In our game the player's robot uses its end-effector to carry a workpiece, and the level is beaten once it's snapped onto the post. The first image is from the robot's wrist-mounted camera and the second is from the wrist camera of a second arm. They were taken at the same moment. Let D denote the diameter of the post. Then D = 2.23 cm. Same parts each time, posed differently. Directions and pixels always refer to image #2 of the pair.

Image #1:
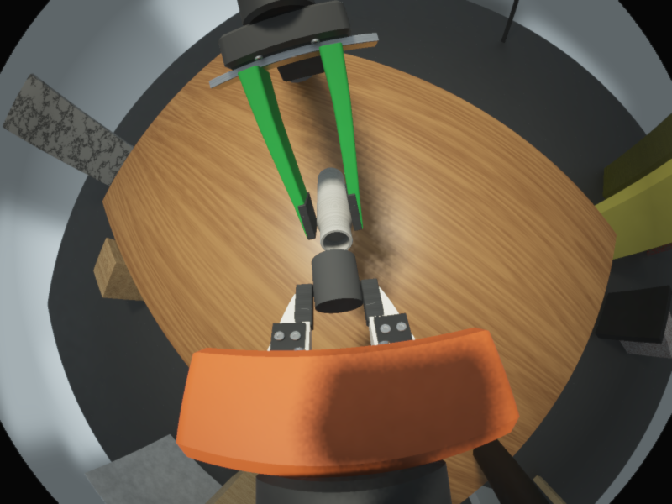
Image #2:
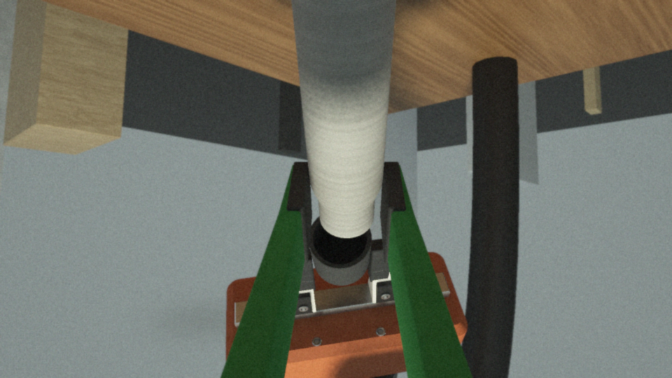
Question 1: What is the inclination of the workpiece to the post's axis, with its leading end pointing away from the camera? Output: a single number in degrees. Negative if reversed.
-17
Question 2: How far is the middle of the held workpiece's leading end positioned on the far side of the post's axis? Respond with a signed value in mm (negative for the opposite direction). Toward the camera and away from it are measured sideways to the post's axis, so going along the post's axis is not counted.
0.8
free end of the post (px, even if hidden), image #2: (346, 216)

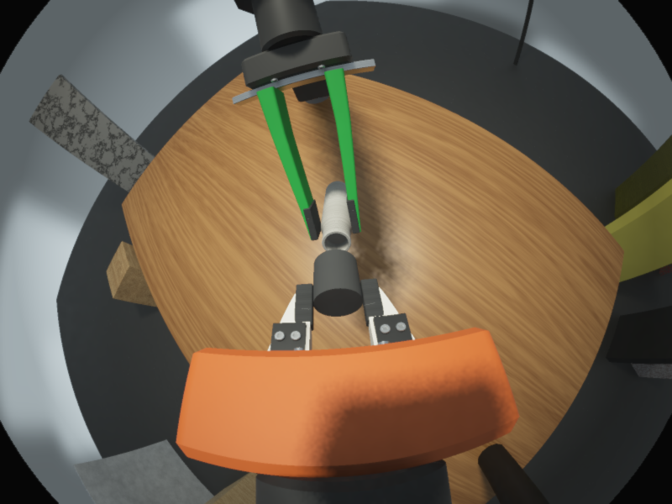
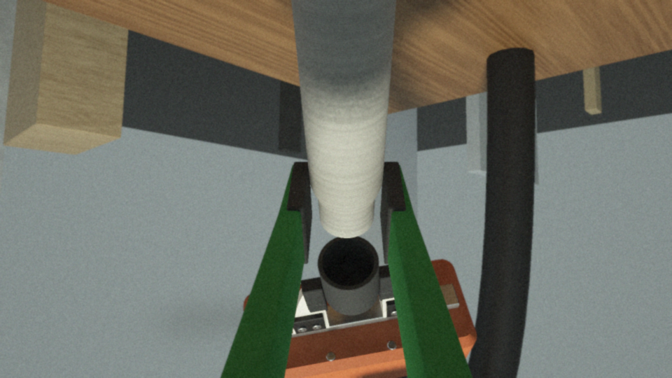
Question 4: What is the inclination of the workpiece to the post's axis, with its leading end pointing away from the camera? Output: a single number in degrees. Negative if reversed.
-6
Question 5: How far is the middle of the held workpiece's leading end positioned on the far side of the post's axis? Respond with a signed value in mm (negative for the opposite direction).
-3.1
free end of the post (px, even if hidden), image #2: (346, 216)
